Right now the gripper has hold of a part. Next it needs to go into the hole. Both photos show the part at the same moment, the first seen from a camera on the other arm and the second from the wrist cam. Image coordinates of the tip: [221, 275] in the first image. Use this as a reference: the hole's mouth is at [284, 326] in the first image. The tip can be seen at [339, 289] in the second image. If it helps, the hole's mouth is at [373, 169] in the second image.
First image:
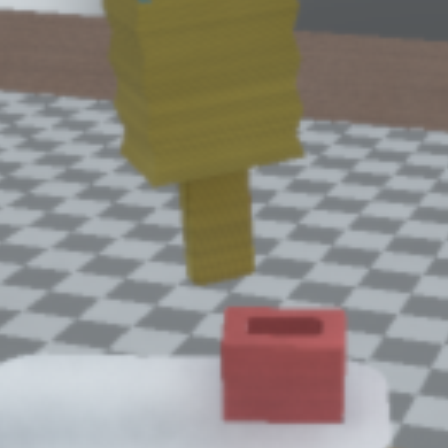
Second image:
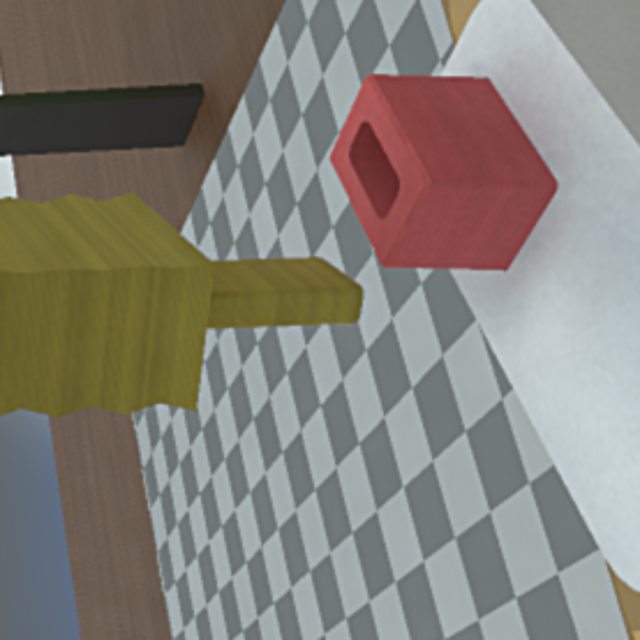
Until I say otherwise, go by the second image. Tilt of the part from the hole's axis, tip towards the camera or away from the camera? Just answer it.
Away
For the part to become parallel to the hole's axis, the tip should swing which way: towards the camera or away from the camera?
Towards
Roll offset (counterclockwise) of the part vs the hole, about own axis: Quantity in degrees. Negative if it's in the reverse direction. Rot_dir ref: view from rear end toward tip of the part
24
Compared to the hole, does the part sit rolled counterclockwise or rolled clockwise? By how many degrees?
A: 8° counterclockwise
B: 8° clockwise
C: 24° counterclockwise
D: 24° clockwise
C
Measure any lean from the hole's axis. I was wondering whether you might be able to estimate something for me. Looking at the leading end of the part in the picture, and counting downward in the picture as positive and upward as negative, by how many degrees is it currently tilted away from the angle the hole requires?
-3°
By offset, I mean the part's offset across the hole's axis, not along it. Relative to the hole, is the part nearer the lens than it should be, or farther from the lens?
Nearer
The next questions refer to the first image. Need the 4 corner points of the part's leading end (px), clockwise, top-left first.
[187, 277], [246, 264], [256, 274], [196, 287]
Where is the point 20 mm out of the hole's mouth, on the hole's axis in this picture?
[286, 197]
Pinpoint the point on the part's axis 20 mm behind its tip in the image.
[210, 146]
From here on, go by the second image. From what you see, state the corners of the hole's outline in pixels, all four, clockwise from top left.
[364, 114], [403, 185], [382, 226], [346, 154]
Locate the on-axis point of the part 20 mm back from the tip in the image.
[150, 296]
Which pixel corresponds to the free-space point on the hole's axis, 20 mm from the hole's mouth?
[184, 164]
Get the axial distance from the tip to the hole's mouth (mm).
3.8
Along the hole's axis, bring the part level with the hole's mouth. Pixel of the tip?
[375, 290]
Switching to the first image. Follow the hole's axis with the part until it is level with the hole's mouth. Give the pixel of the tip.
[221, 298]
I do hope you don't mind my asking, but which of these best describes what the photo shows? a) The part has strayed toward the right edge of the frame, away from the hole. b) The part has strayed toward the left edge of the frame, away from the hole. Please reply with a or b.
b
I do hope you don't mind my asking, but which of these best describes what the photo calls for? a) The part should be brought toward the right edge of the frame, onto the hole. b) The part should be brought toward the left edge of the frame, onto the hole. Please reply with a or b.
a
